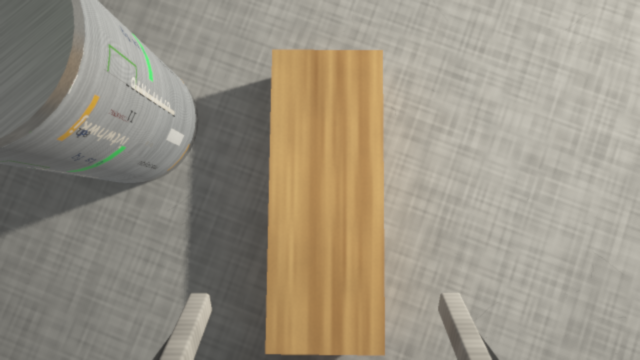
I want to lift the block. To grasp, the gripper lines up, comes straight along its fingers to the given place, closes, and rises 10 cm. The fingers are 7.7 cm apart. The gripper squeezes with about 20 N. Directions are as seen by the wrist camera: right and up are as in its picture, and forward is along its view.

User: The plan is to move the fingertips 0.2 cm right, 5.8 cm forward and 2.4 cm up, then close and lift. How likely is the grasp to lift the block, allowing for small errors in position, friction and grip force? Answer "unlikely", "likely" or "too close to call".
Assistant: too close to call

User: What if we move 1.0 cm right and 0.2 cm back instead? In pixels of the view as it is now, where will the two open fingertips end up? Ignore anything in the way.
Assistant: (239, 304) and (471, 303)

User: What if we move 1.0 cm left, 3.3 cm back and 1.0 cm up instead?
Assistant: (130, 307) and (441, 306)

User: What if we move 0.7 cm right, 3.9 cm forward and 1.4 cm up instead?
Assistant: (252, 240) and (425, 239)

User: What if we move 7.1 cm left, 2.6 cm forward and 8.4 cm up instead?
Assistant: (56, 76) and (243, 74)

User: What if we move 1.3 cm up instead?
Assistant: (210, 262) and (438, 261)

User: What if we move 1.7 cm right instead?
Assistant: (259, 301) and (487, 301)

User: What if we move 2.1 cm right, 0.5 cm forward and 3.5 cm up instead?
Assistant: (273, 196) and (491, 195)
